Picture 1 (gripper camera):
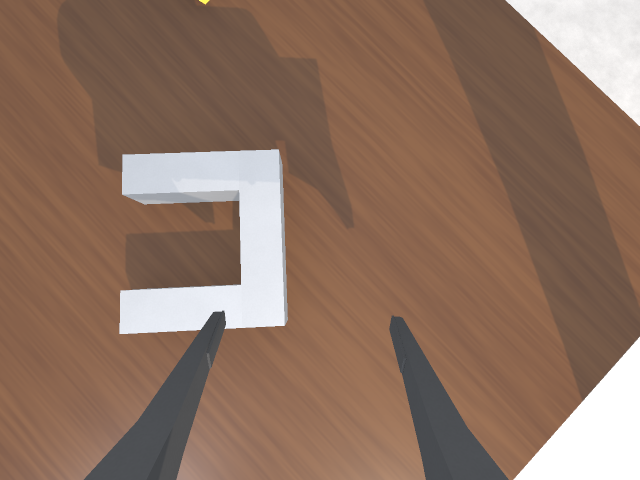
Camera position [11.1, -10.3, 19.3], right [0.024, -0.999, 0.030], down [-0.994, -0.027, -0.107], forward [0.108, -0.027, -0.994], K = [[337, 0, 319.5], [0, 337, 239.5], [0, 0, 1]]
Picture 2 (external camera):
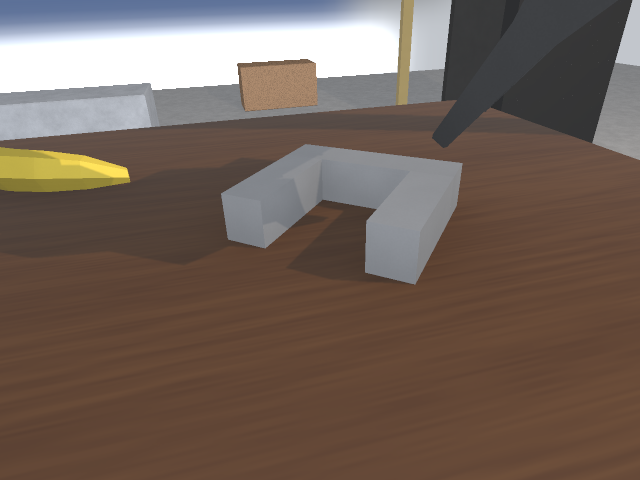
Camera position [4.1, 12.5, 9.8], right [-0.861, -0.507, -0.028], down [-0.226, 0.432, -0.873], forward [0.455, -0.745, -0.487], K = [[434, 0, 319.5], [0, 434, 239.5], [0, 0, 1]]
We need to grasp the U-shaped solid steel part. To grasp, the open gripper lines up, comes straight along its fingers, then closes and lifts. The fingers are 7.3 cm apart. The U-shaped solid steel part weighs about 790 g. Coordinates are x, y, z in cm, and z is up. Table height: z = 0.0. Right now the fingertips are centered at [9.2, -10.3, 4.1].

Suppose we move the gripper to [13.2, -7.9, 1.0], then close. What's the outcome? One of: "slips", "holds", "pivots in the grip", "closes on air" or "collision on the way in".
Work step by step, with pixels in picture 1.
Open fingertips: [199, 234] and [334, 239]
Their height above the table: 1.0 cm
Way in: clear.
The fingers overlap it by 1.9 cm from their tips.
Width at the pads: 2.1 cm
Once gripped, the pads press on it head-on.
Weight: about 790 g
Center of mass: [221, 240]
The pads can hold that.
Answer: holds

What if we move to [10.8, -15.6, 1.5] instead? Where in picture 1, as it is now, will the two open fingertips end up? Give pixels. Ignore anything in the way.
[341, 283] and [479, 288]
